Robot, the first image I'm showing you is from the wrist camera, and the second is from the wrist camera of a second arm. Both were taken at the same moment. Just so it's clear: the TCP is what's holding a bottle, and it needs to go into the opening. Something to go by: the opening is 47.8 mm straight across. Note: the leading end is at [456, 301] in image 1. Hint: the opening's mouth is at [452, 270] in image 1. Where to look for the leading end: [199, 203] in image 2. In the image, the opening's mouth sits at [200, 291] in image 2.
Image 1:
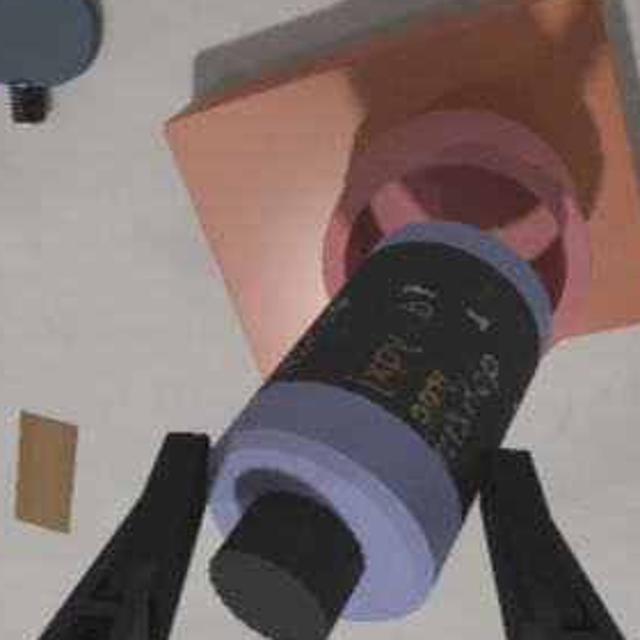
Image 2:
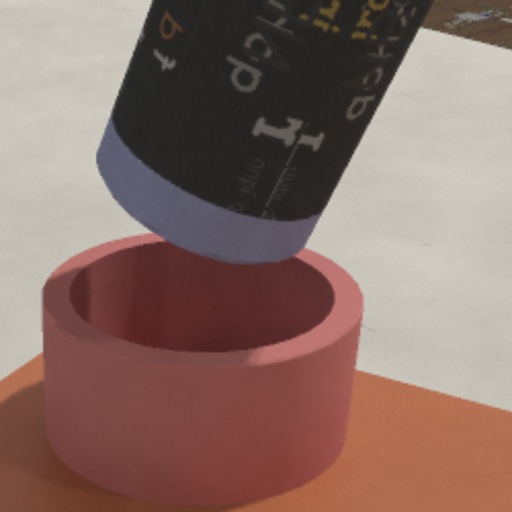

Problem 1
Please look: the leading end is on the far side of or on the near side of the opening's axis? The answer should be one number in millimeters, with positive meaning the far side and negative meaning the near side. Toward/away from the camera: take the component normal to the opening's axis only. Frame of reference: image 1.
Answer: 0
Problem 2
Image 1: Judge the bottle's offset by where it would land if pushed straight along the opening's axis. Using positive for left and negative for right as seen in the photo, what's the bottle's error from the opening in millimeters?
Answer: -1 mm
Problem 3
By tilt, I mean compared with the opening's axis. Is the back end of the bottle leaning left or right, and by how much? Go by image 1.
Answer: Left, 18°
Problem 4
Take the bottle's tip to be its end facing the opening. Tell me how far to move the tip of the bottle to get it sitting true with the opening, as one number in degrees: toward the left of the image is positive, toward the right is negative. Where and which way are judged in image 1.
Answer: 18°
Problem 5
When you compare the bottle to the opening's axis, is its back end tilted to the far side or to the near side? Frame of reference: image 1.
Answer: far side
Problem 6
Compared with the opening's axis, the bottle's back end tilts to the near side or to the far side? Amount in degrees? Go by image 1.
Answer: 11° to the far side
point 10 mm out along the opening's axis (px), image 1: [451, 289]
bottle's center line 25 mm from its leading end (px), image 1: [409, 376]
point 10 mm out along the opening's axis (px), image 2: [203, 237]
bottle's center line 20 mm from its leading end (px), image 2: [247, 95]
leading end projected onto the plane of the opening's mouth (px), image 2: [195, 289]
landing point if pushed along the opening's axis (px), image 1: [458, 269]
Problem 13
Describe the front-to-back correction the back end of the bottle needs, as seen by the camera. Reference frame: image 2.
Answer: Leaning away from the camera
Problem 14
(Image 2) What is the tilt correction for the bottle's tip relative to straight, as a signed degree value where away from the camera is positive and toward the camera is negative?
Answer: -6°
